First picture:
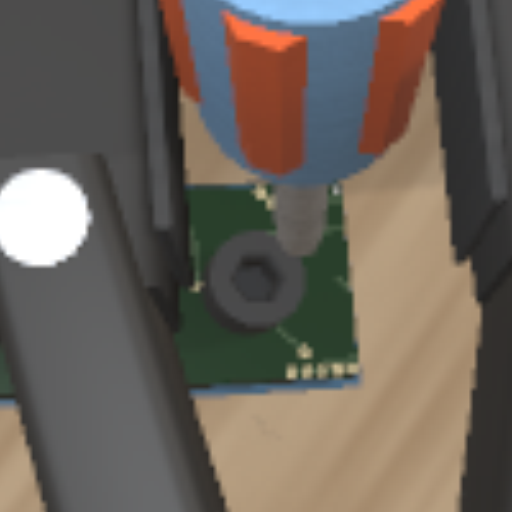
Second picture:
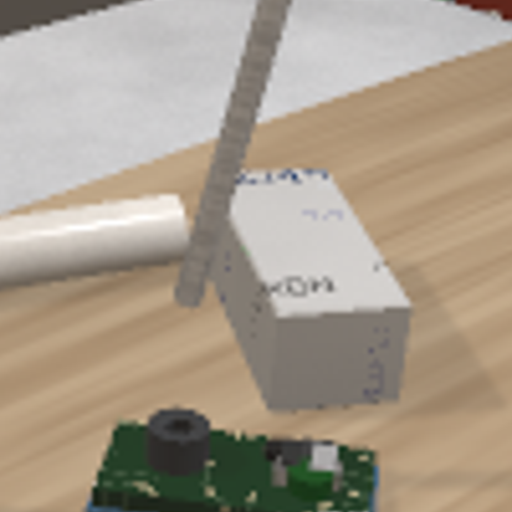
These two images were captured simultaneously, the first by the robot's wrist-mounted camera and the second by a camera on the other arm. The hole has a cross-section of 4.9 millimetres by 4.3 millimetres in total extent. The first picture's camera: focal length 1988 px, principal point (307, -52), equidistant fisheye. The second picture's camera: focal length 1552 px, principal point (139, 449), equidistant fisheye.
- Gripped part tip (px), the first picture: (299, 235)
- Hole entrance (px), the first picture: (258, 278)
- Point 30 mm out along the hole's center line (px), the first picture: (317, 217)
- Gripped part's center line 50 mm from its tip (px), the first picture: (302, 127)
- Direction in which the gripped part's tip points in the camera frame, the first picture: [-0.01, 0.29, 0.96]
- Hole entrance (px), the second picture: (179, 424)
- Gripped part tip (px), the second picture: (186, 302)
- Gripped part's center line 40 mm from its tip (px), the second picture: (257, 58)
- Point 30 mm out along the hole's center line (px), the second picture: (189, 253)
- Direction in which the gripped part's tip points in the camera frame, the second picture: [-0.24, 0.82, 0.52]
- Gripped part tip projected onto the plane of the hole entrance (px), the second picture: (179, 424)
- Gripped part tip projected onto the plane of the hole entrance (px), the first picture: (257, 277)

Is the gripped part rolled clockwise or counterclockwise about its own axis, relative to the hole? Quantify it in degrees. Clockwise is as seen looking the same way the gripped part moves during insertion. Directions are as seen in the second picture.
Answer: Unclear from this view: somewhere between 14° clockwise and 15° counterclockwise. I'd look again from closer, or from another side.

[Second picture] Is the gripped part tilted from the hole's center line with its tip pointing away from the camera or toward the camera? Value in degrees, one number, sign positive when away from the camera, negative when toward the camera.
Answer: -1

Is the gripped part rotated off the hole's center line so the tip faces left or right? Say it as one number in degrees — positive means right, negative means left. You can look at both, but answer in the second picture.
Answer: -12

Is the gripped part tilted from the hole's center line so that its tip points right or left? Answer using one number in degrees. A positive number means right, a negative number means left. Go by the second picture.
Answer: -12
